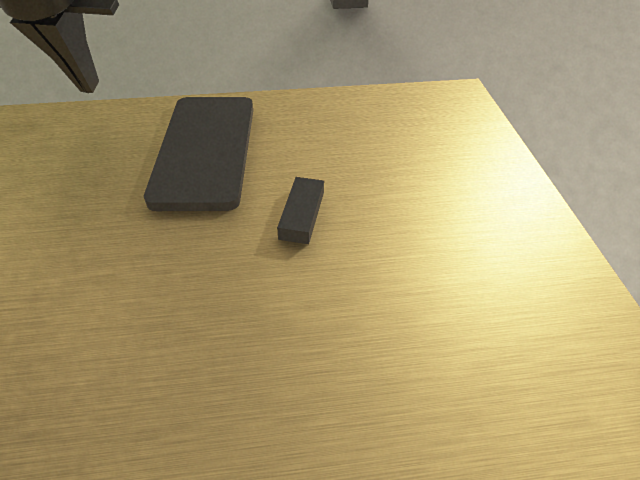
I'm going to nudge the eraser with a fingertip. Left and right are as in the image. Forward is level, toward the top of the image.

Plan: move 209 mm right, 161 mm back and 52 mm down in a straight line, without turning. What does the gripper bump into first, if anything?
The phone
